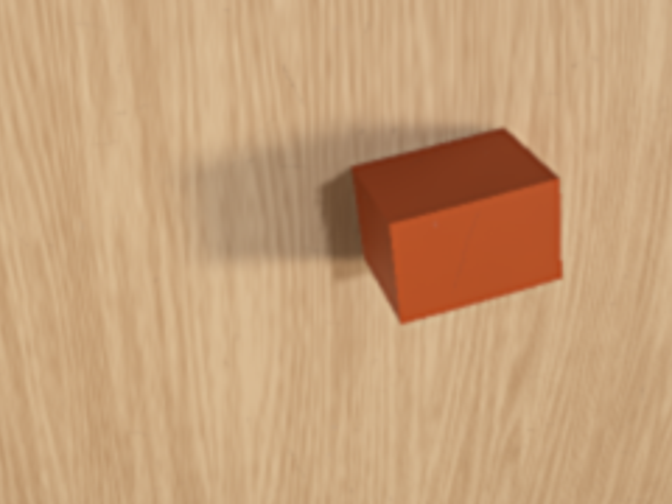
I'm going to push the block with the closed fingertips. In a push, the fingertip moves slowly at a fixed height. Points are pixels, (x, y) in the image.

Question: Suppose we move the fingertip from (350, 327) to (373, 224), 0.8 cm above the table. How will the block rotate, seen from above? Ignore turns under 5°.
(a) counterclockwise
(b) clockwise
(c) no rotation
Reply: b
